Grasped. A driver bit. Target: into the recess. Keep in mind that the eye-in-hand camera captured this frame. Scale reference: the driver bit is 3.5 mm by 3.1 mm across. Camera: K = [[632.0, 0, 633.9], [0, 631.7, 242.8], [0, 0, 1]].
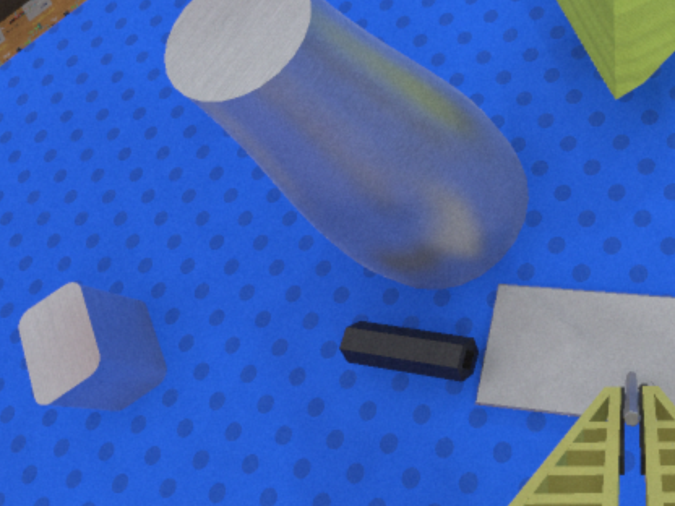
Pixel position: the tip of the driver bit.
(631, 376)
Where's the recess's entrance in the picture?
(643, 388)
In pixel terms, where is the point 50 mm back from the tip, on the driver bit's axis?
(631, 406)
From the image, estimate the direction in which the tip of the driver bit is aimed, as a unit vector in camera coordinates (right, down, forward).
[-0.01, 0.07, 1.00]
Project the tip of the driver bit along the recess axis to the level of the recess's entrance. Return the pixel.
(638, 381)
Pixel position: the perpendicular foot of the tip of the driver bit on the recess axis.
(636, 384)
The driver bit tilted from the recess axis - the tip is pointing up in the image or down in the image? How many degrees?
Up, 15 degrees
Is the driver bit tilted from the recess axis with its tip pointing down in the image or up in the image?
Up
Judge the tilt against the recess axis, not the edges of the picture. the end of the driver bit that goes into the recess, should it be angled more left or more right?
right
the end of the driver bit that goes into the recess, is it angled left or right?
left
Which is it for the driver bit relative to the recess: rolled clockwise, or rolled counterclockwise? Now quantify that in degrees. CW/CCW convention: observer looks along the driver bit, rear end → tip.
Unclear from this view: somewhere between 28 degrees clockwise and 8 degrees counterclockwise. A closer look or another angle would help.
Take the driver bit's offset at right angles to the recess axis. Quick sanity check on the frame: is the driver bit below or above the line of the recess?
Above
